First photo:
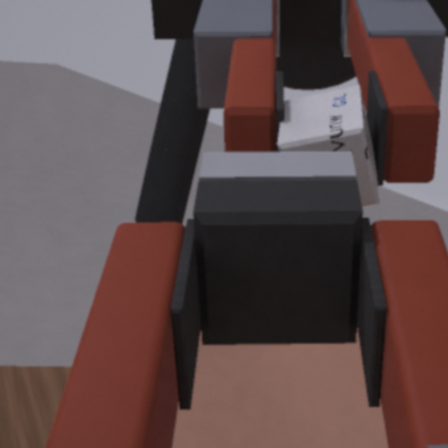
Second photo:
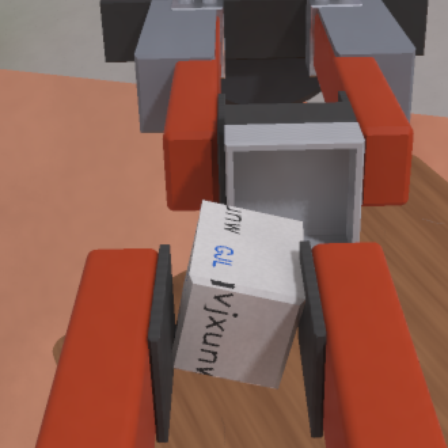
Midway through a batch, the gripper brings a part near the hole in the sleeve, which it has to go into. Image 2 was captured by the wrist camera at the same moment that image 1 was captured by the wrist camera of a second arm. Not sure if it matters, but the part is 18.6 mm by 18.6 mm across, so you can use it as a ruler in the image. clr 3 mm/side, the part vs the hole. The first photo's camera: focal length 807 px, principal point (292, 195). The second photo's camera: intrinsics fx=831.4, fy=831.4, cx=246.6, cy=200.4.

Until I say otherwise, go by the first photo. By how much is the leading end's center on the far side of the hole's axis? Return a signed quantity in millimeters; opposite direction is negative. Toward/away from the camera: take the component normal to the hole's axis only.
1.4

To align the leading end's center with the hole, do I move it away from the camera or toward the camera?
Toward

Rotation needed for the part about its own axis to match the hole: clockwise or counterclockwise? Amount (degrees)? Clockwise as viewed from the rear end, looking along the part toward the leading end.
Counterclockwise, 14 deg

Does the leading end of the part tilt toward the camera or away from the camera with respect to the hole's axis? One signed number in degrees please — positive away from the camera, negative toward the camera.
-1

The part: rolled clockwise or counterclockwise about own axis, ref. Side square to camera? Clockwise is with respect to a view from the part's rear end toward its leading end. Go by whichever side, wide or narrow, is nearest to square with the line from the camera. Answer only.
Clockwise

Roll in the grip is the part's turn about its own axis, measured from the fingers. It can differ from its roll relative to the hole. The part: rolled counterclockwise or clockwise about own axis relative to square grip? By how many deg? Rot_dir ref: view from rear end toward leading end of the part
Clockwise, 14 deg
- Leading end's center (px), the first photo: (329, 176)
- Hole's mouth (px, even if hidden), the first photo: (278, 214)
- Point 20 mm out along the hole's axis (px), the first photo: (277, 167)
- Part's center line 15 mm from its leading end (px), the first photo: (329, 146)
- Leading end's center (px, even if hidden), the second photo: (242, 251)
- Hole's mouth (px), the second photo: (294, 205)
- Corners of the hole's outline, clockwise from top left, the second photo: (232, 151), (356, 148), (351, 255), (235, 258)
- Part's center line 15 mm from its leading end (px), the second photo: (238, 296)
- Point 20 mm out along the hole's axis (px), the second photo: (302, 254)
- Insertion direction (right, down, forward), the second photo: [-0.02, -0.45, 0.89]
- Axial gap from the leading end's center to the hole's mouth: 17.1 mm
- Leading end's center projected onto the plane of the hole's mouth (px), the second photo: (240, 209)
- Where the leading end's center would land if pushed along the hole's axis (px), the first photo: (334, 216)
